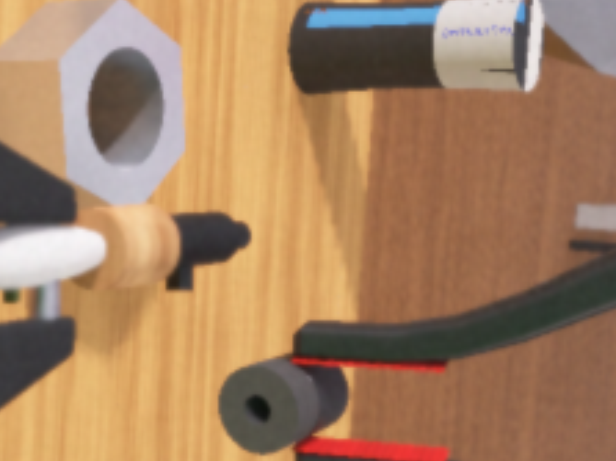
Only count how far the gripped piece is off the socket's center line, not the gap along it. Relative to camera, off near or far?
Near
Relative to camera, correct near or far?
Far
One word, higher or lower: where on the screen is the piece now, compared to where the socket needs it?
higher
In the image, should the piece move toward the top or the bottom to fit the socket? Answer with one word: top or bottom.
bottom
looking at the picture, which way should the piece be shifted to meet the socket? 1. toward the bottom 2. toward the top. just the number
1
